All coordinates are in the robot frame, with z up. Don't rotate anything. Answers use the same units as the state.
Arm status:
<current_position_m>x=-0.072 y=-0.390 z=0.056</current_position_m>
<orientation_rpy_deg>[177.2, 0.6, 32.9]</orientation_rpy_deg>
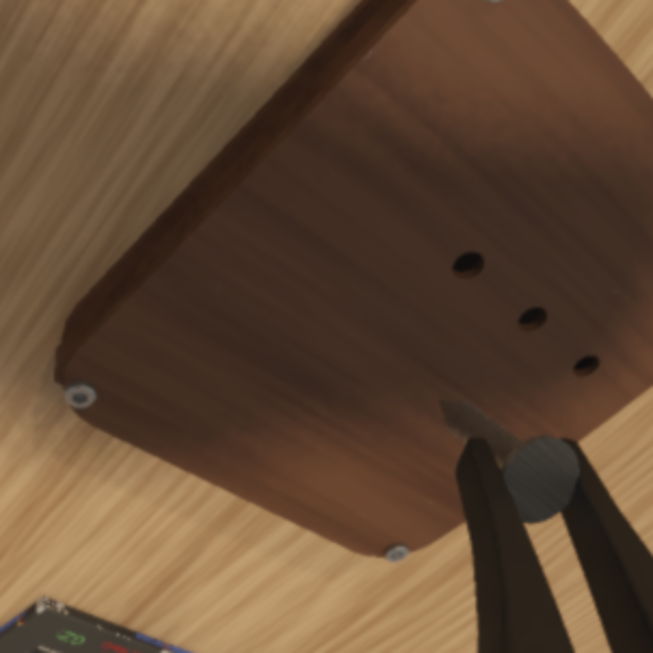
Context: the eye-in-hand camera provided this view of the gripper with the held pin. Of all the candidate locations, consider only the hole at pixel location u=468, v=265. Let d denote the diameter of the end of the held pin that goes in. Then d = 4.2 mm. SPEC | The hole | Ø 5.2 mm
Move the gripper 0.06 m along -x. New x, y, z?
x=-0.132 y=-0.390 z=0.056
